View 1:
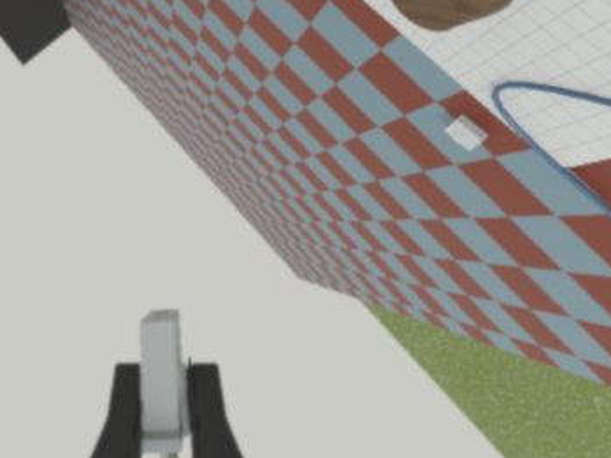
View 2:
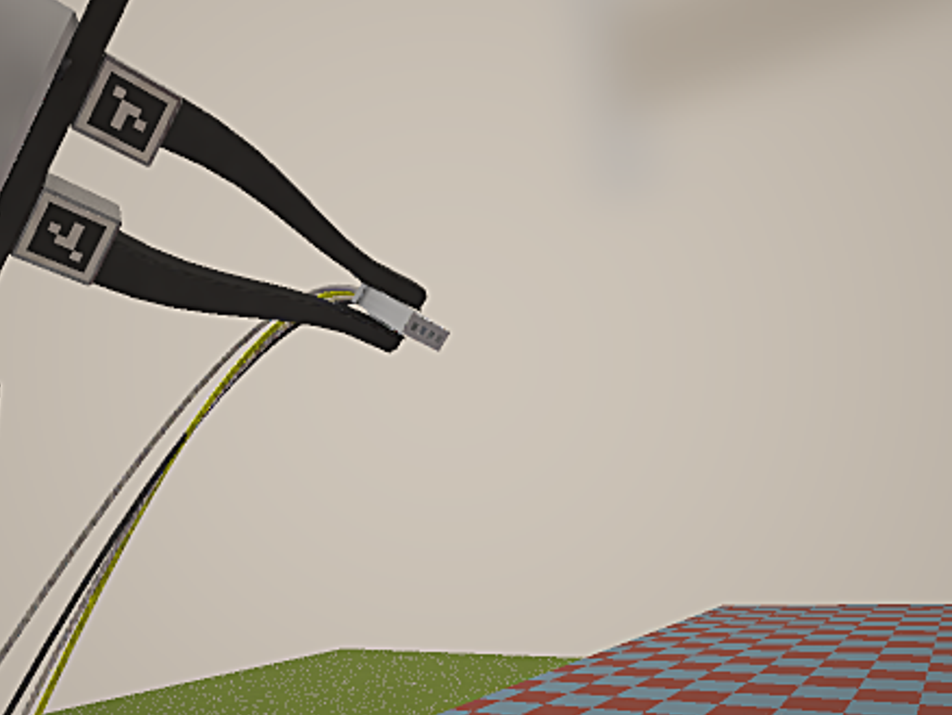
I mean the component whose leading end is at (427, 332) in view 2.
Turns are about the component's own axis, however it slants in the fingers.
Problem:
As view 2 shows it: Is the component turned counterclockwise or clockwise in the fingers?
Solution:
clockwise
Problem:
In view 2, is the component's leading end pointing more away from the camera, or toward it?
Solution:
toward
